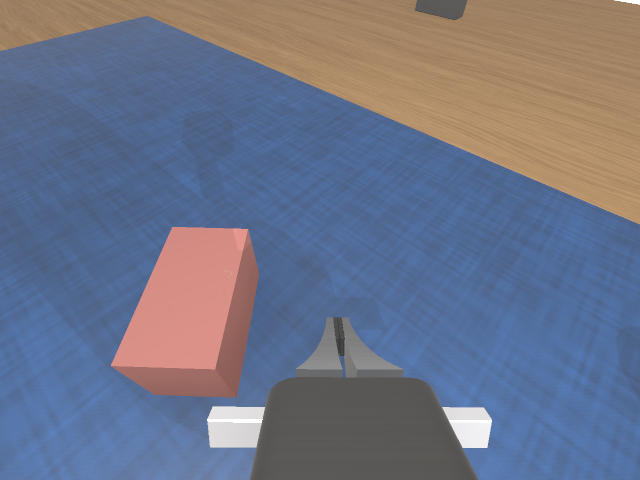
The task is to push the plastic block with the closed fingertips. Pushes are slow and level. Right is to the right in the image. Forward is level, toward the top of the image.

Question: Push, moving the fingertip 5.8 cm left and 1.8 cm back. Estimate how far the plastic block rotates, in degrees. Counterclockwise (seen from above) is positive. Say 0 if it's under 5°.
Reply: -29

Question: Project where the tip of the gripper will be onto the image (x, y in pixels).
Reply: (212, 362)

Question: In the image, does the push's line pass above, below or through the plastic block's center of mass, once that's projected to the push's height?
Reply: Below it
